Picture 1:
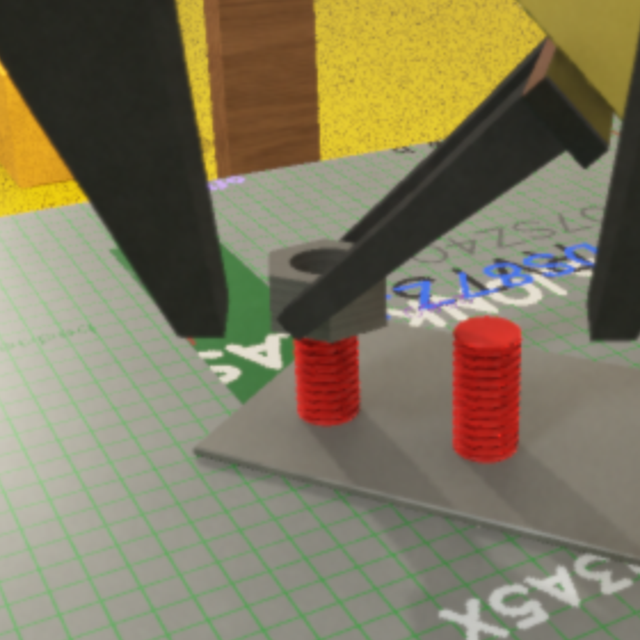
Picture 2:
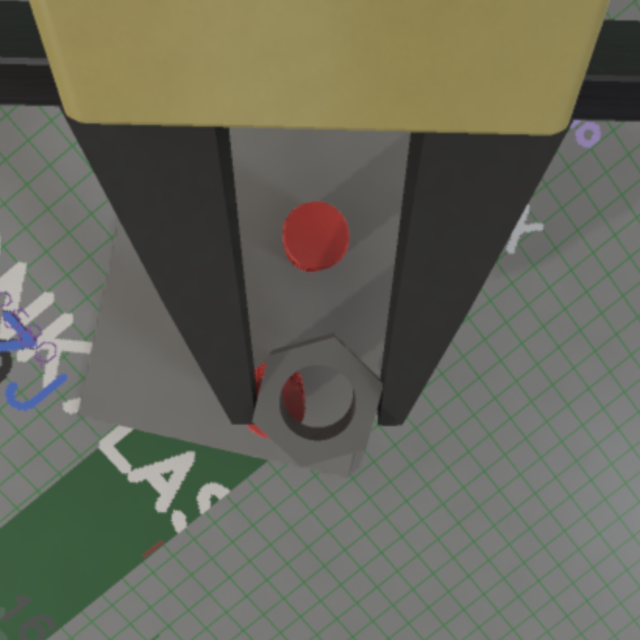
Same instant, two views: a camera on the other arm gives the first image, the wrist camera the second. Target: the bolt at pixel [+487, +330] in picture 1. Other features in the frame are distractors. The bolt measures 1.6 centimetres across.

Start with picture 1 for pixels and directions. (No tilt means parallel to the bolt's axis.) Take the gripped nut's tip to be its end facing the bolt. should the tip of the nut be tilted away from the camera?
yes
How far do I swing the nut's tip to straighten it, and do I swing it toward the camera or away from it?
2°, away from the camera
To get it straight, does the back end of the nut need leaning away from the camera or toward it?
Toward the camera
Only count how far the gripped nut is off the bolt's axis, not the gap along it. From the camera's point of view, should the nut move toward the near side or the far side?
Toward the near side.
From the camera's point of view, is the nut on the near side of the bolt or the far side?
The far side.
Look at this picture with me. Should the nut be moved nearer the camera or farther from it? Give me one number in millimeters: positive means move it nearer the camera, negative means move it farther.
+6.4 mm
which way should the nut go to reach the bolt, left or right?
right
